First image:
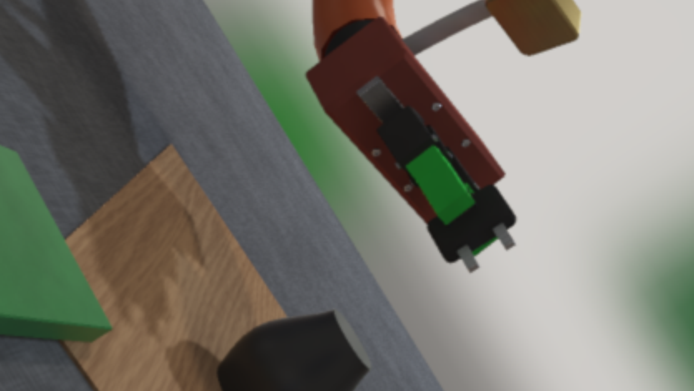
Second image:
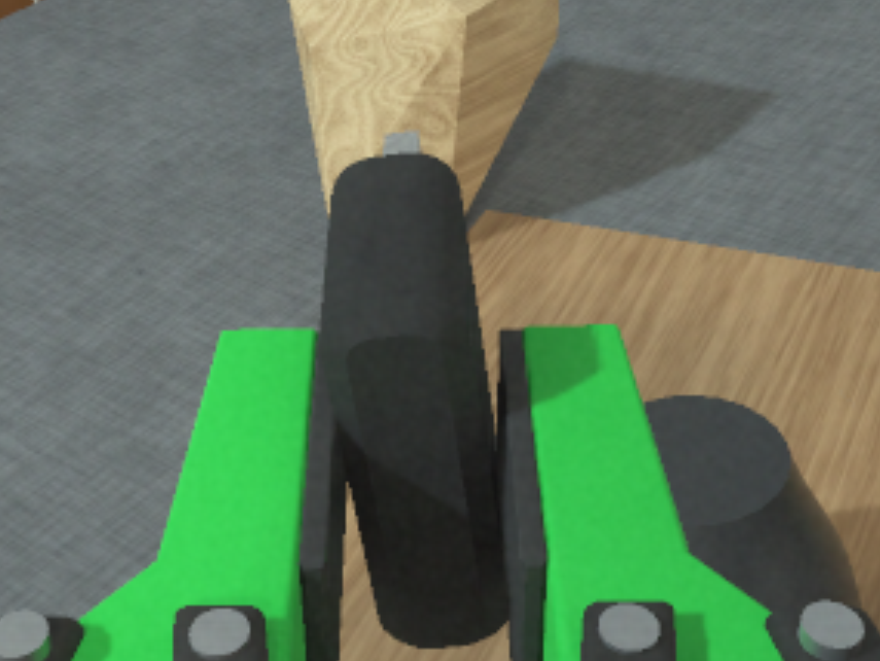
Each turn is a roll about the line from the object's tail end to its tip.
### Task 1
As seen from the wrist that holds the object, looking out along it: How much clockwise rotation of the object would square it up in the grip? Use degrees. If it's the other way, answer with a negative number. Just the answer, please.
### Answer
7.3
